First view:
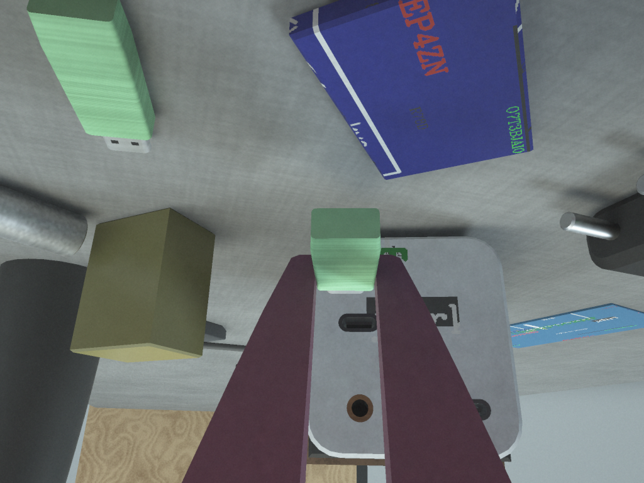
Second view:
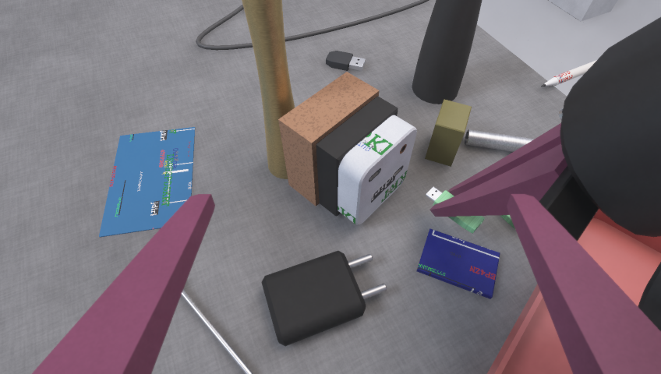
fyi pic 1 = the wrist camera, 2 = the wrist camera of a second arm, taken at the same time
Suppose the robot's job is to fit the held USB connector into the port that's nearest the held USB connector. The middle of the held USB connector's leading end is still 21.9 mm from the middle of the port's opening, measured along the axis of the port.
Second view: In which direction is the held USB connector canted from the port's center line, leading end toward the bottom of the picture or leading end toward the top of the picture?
Up

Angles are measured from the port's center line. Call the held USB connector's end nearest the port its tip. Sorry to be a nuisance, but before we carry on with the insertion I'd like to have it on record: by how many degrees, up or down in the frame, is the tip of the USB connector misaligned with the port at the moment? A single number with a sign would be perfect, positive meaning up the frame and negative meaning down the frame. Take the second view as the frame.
+1.7°

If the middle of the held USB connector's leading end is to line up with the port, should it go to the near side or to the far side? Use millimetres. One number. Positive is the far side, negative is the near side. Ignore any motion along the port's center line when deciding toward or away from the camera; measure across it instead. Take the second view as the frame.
-3.6

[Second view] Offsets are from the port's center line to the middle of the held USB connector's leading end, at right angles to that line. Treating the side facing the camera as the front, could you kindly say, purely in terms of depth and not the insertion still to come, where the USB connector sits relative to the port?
Behind it

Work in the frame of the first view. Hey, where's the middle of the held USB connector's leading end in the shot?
(345,288)

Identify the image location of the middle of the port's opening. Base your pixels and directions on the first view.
(358,322)

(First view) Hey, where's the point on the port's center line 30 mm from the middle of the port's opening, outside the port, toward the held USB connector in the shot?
(357,288)

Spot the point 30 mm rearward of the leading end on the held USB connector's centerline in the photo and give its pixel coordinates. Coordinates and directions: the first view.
(345,234)

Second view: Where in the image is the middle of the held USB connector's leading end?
(429,190)

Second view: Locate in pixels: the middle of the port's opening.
(398,171)

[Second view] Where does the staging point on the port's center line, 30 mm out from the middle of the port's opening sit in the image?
(439,199)

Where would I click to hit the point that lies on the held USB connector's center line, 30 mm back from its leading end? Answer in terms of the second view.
(472,221)

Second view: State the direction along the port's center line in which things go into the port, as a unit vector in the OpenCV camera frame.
[-0.74, -0.55, 0.39]

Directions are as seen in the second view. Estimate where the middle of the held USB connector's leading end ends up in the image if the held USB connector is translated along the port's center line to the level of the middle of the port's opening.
(400,171)

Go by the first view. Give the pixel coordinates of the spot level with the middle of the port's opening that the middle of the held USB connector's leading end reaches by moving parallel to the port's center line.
(348,312)
